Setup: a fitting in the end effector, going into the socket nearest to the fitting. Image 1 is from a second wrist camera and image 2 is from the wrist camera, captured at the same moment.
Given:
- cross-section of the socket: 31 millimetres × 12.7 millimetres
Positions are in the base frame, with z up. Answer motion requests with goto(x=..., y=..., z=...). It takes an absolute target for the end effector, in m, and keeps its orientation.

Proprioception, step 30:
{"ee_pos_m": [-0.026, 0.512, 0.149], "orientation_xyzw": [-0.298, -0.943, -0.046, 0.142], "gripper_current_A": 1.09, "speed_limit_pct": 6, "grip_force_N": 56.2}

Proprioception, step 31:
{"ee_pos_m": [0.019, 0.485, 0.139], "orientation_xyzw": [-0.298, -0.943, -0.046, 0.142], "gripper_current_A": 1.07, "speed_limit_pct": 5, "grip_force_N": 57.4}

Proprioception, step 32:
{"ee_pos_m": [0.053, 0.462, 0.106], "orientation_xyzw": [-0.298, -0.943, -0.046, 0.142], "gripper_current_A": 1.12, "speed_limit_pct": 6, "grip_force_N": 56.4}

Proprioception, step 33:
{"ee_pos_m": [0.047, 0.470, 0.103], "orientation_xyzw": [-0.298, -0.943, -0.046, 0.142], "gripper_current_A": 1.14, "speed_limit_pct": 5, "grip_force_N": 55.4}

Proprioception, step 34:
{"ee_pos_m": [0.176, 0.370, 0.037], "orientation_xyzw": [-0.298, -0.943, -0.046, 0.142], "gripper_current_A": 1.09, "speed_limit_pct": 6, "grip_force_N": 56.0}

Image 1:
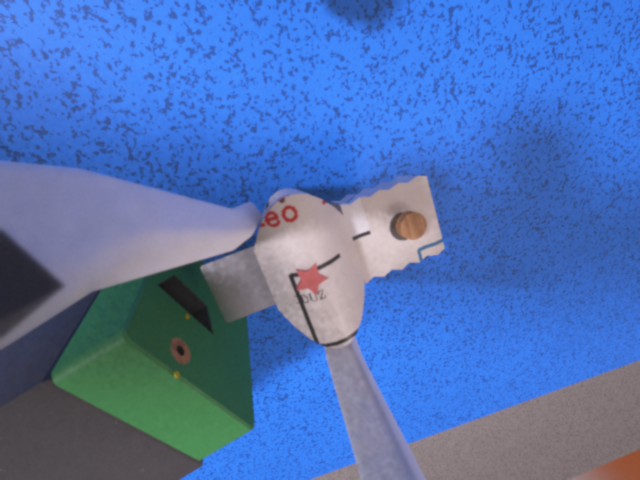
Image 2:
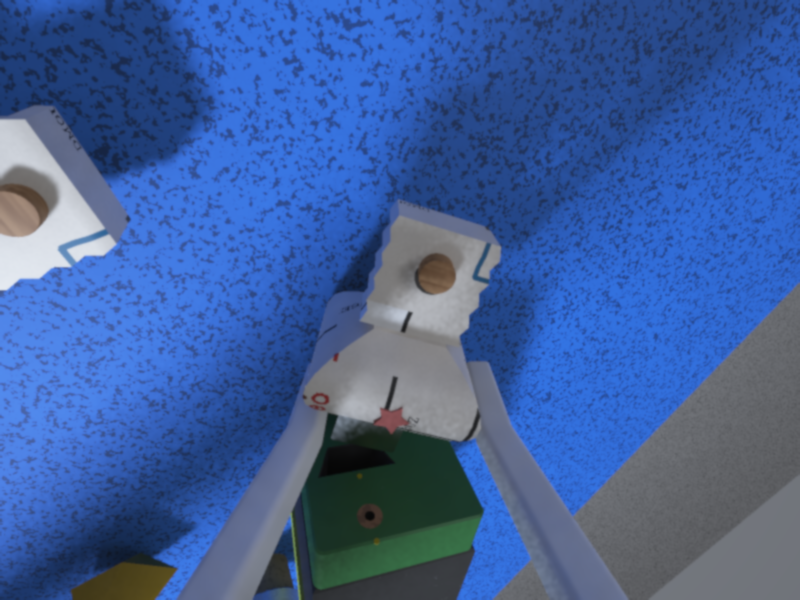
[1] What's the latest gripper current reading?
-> 1.09 A
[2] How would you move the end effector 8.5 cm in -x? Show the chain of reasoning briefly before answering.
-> Now at [0.176, 0.370, 0.037]
Move by [-0.085, 0.000, 0.000]
x: 0.176 - 0.085 = 0.091
y: 0.370 + 0.000 = 0.370
z: 0.037 + 0.000 = 0.037
Final answer: goto(x=0.091, y=0.370, z=0.037)
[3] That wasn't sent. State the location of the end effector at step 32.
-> [0.053, 0.462, 0.106]
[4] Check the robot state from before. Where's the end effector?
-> [0.176, 0.370, 0.037]
